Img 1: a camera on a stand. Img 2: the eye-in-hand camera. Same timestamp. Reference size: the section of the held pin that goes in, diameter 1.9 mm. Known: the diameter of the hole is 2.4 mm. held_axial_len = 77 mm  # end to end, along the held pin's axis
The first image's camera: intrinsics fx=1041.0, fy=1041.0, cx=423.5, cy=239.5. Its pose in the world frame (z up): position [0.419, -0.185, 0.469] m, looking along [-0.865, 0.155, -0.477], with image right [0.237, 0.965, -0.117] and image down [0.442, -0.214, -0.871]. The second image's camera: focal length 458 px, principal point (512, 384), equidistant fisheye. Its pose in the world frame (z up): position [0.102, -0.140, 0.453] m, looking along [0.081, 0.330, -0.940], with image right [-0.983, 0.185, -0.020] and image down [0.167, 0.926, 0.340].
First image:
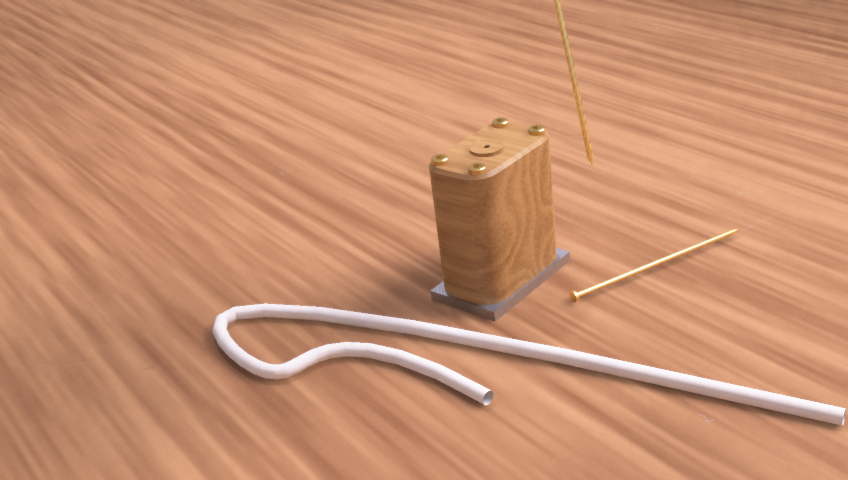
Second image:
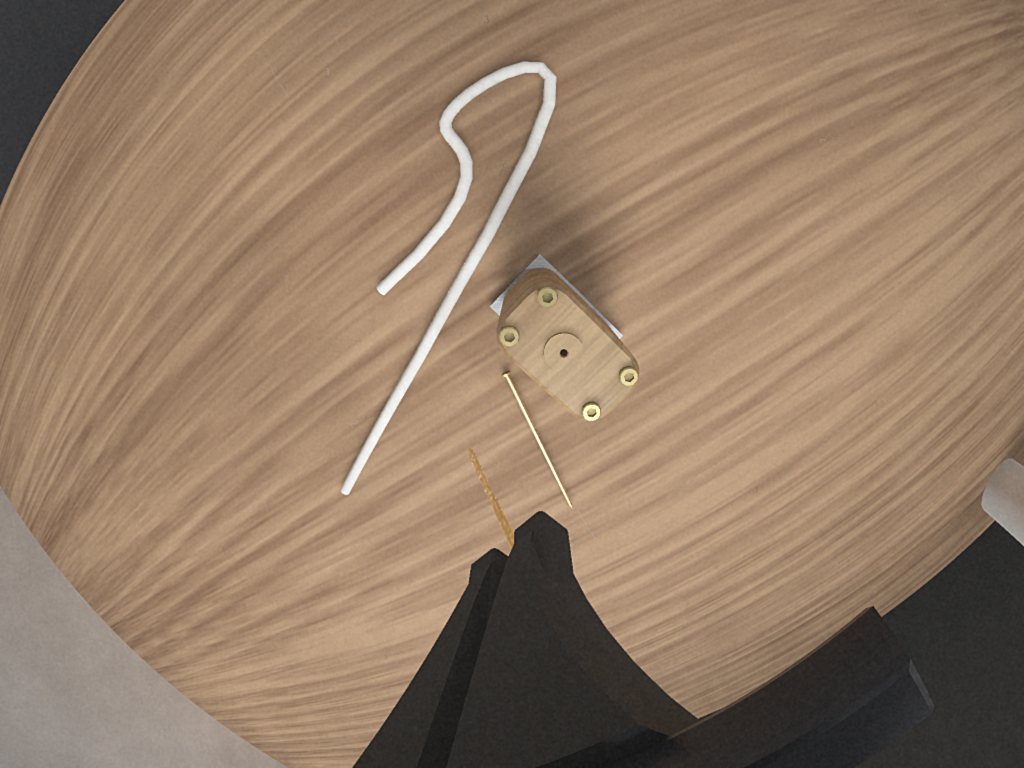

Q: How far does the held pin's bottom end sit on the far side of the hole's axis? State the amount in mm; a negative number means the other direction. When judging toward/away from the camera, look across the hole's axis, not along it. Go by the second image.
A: 32.4

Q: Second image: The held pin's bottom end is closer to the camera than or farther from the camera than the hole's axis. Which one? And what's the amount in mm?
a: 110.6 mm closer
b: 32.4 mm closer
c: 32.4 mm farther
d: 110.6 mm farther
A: c

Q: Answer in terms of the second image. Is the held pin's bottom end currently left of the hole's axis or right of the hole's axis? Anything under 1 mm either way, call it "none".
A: Left

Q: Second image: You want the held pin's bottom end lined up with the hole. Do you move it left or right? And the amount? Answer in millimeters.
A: 28.2 mm right

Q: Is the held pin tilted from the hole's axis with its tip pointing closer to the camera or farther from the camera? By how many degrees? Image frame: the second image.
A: 7° farther

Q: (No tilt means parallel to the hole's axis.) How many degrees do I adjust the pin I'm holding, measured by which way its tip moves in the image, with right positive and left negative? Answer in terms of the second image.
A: 15°

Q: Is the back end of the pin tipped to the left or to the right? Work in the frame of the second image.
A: right
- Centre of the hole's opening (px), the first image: (486, 146)
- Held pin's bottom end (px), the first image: (592, 165)
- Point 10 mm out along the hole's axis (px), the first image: (483, 119)
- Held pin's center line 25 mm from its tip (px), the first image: (576, 89)
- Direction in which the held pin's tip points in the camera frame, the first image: [0.24, 0.94, 0.22]
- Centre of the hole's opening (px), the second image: (563, 353)
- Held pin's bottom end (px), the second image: (469, 448)
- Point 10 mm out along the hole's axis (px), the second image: (567, 363)
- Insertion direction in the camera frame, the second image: [0.02, -0.34, 0.94]
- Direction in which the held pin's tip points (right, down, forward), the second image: [-0.25, -0.22, 0.94]
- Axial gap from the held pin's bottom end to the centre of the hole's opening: 1.4 mm
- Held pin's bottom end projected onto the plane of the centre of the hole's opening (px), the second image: (469, 446)
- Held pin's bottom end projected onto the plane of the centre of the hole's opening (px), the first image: (592, 169)

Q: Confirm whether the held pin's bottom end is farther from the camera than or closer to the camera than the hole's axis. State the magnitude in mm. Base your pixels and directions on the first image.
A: 25.3 mm closer
